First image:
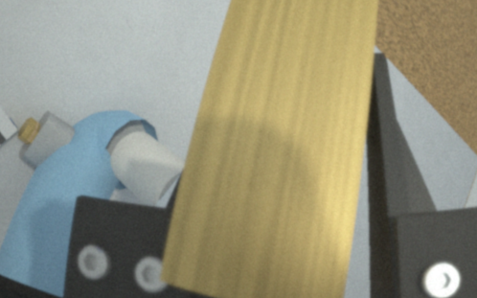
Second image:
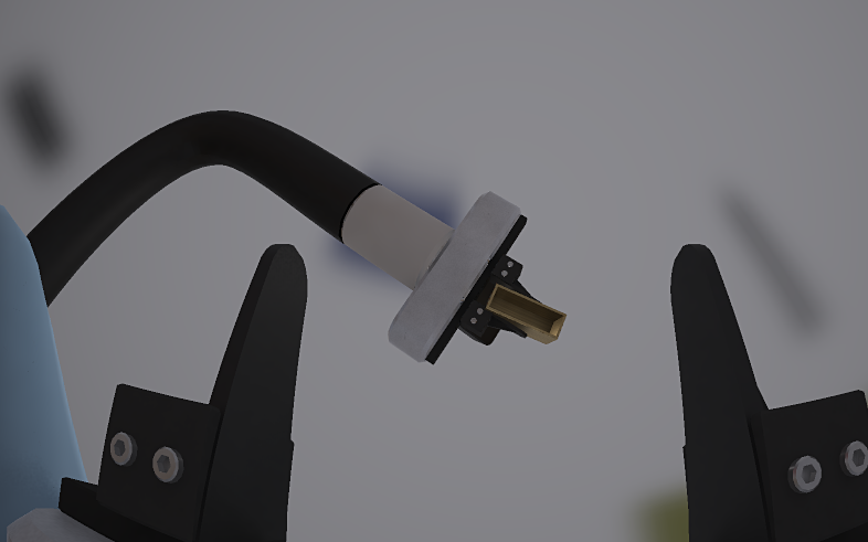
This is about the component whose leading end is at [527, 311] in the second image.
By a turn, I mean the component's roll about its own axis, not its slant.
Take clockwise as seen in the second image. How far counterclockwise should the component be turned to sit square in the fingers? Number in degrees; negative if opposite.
-9
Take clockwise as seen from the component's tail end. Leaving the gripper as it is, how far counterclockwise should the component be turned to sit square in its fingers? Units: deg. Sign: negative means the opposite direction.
+9
